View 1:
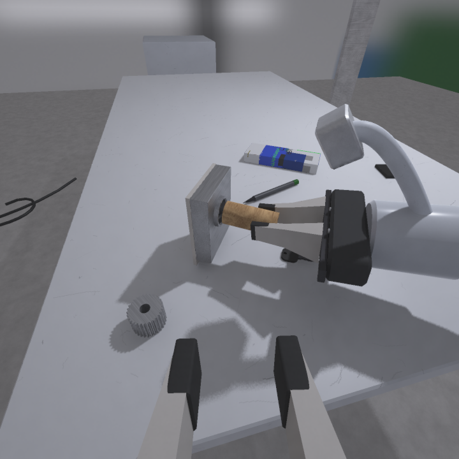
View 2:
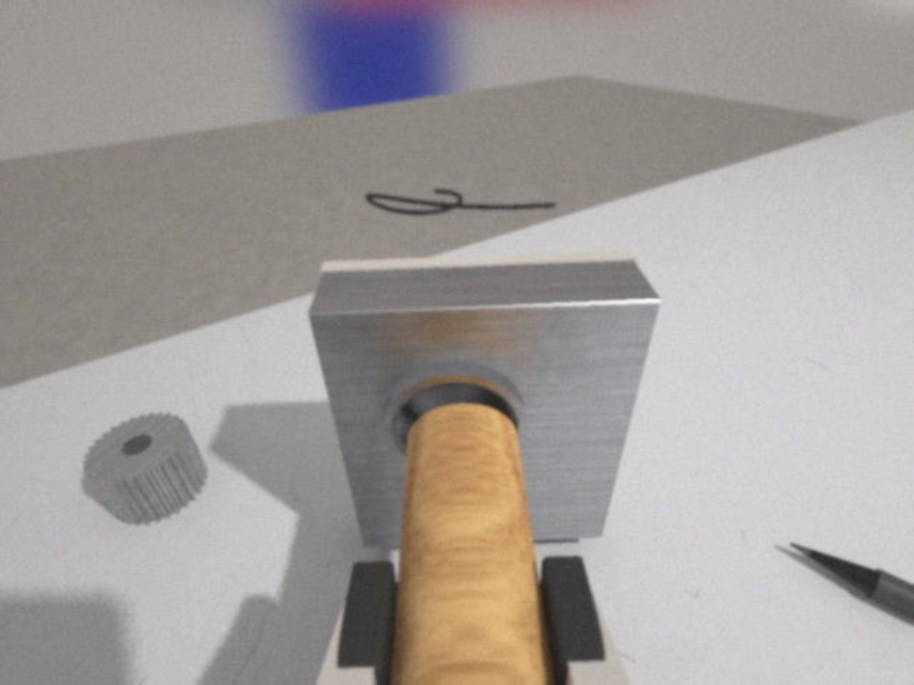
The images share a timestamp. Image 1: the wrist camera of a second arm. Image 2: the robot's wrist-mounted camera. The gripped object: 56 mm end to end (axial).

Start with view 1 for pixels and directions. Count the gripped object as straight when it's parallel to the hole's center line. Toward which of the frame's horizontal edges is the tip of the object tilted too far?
Toward the top edge

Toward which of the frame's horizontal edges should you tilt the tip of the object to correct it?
Toward the bottom edge

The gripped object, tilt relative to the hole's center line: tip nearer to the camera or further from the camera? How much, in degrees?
1.1 degrees nearer

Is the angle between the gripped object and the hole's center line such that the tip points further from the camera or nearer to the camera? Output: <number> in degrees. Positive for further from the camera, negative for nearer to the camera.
-1.1

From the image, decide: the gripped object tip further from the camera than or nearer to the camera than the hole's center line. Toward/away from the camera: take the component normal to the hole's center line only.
Further

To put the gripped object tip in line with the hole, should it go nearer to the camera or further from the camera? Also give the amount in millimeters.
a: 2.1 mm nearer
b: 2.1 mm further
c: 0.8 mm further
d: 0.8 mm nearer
a
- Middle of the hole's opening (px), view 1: (222, 211)
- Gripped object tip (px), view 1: (225, 212)
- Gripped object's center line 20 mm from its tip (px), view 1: (243, 216)
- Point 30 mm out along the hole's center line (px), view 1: (250, 217)
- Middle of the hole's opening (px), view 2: (454, 430)
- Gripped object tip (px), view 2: (462, 442)
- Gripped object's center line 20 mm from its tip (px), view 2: (465, 520)
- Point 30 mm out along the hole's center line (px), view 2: (459, 550)
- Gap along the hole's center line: 2.4 mm
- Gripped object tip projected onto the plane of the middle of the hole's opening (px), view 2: (462, 434)
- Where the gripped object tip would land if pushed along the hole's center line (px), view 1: (223, 211)

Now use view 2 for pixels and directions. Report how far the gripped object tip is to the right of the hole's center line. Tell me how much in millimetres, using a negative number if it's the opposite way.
+1.6

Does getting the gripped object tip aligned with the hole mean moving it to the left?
Yes

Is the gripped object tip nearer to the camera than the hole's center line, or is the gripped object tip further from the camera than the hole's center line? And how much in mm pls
1.3 mm further

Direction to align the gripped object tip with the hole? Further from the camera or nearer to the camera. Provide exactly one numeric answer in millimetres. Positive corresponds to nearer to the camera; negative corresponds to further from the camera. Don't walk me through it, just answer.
+1.3

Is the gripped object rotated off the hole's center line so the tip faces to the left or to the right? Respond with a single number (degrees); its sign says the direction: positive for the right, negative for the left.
+0.6
